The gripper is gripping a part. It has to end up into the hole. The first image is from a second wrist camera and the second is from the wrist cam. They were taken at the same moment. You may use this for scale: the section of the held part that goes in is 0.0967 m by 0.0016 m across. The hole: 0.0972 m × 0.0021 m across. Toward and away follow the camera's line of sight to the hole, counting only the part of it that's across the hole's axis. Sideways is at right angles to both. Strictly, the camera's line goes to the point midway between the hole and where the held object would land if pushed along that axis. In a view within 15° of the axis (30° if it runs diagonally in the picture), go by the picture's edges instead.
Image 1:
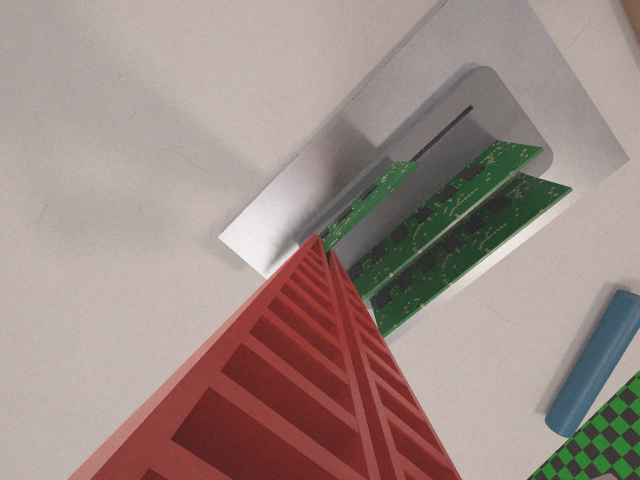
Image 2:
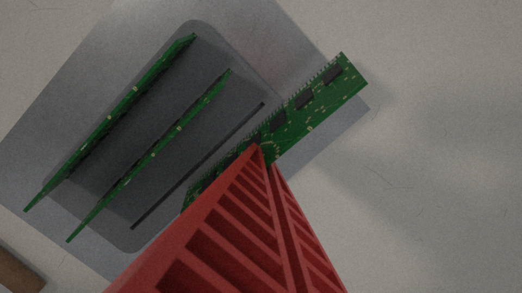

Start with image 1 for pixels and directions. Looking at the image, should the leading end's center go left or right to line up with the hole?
right
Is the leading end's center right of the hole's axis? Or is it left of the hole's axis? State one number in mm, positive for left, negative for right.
+39.1
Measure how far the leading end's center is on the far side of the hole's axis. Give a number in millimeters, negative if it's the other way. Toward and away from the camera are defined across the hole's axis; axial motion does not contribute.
+9.5
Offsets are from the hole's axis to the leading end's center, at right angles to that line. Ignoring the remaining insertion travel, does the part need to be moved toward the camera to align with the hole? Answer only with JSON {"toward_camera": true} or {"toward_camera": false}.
{"toward_camera": true}
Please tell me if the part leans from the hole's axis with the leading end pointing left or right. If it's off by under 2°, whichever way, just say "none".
left
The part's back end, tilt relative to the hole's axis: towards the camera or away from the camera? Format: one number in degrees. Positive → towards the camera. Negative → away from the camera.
+7
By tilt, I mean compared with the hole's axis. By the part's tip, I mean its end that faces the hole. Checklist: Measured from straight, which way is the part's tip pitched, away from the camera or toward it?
The tip is pitched 7° away from the camera.
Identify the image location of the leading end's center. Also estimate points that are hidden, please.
(320, 234)
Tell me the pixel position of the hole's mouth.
(388, 183)
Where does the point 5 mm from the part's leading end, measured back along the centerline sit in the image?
(320, 236)
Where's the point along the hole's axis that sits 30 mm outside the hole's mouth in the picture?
(403, 197)
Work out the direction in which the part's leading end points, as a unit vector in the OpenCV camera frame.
[0.00, -0.22, 0.98]
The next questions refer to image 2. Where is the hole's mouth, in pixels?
(192, 170)
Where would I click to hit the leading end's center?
(258, 127)
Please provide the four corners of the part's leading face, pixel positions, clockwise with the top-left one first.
(191, 184), (336, 55), (339, 57), (194, 186)
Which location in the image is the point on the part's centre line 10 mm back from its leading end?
(258, 136)
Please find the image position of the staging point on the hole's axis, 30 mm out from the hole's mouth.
(179, 201)
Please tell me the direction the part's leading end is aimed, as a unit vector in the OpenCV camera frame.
[0.00, -0.48, 0.88]
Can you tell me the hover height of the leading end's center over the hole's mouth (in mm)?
4.4
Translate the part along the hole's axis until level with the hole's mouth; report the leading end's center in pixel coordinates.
(258, 124)
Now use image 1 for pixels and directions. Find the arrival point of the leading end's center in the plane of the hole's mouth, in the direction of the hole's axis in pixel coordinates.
(320, 231)
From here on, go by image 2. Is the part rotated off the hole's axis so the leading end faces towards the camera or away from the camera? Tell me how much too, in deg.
7° towards
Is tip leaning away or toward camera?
toward
